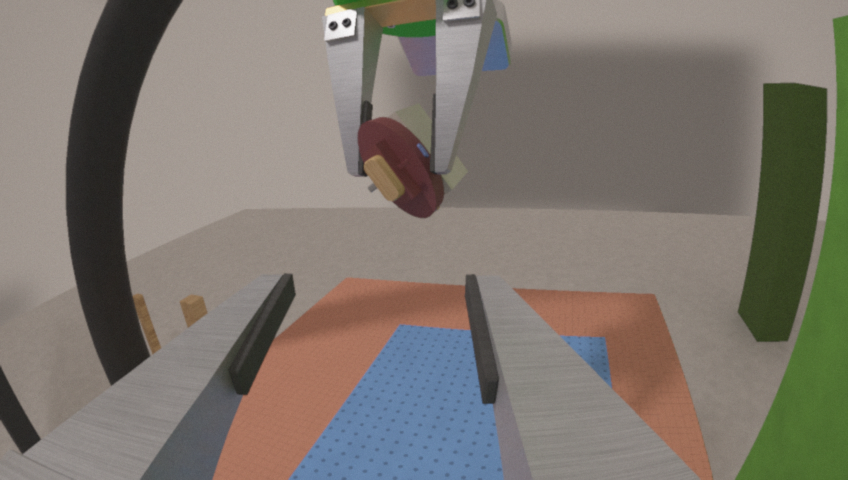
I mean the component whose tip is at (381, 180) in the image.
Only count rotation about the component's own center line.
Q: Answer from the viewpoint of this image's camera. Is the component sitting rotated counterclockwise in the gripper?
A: yes
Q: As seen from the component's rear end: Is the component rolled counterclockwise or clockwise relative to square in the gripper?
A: clockwise
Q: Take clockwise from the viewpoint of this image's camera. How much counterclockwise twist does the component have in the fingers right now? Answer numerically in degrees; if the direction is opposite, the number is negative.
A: 31
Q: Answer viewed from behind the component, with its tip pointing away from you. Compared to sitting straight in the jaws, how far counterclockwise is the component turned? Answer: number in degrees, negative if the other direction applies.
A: -31
